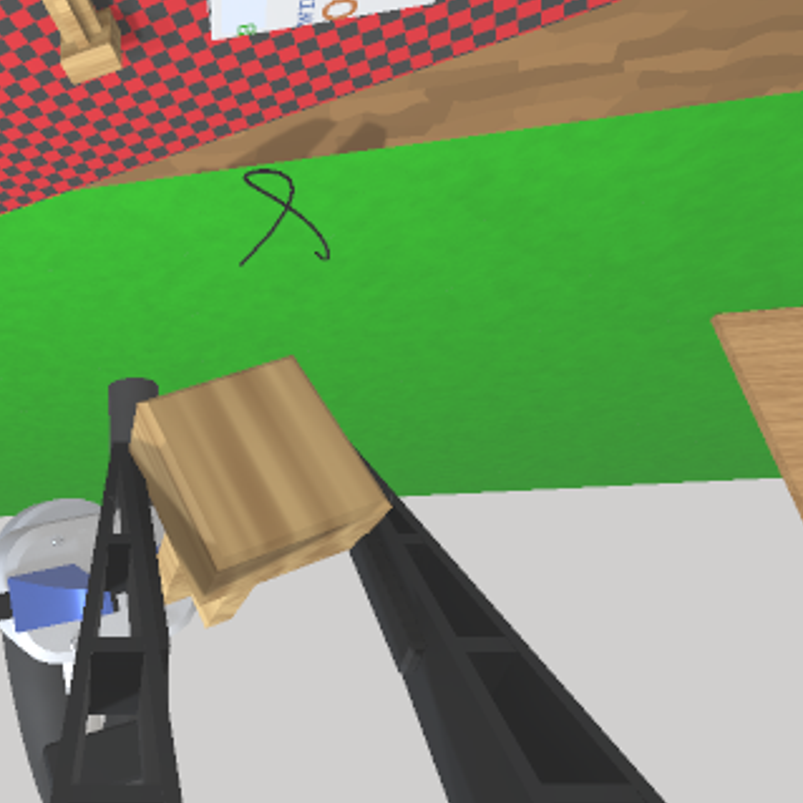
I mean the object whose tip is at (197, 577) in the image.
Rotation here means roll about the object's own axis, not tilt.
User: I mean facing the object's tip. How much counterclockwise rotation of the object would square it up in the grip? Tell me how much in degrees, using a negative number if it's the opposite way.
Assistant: 19
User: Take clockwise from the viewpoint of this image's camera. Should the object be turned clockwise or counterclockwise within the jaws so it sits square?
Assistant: Clockwise
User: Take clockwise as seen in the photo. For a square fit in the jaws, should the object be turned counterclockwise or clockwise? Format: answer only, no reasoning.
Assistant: Clockwise
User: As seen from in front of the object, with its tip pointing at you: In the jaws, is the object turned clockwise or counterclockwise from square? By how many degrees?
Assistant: Clockwise, 19°
